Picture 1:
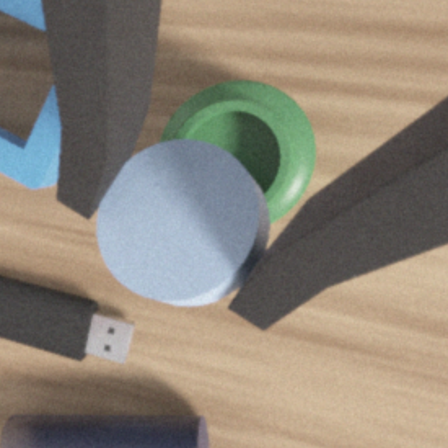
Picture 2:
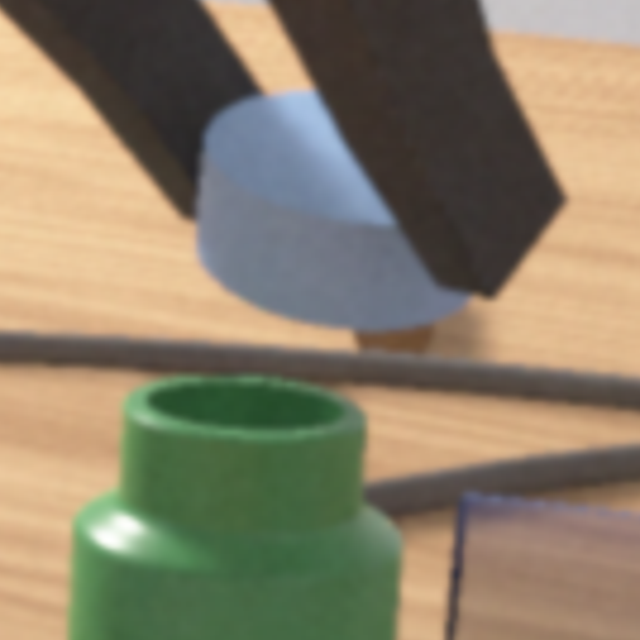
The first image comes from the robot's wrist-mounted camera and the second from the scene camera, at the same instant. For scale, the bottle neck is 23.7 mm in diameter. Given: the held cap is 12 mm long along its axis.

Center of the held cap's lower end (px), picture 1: (190, 231)
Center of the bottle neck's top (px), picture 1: (227, 161)
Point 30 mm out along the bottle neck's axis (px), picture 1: (210, 167)
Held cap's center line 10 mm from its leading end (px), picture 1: (175, 221)
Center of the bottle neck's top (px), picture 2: (245, 405)
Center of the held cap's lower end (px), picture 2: (337, 259)
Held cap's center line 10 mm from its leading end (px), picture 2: (349, 169)
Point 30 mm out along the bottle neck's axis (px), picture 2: (264, 94)
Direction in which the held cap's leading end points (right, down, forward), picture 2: [-0.08, 0.89, 0.46]
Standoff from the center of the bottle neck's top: 13 mm
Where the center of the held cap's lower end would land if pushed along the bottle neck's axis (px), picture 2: (328, 384)
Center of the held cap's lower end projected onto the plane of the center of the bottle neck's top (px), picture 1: (198, 223)
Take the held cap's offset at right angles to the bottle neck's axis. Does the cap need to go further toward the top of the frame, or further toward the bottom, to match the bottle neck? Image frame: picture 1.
Further toward the top
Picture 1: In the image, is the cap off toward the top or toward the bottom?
Bottom
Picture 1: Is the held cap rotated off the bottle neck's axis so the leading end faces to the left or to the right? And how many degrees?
Right, 8°
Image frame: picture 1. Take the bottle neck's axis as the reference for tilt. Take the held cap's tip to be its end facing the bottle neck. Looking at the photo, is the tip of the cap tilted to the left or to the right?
To the right.
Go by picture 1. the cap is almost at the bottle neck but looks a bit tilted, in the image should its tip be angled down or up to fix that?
its tip should be angled up.
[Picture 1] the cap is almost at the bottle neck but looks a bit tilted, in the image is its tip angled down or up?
its tip is angled down.
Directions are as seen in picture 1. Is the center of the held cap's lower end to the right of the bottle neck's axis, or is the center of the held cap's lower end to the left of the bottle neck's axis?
Left
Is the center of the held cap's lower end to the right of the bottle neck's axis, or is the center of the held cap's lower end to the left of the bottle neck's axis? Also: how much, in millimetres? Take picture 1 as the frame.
Left, 5 mm
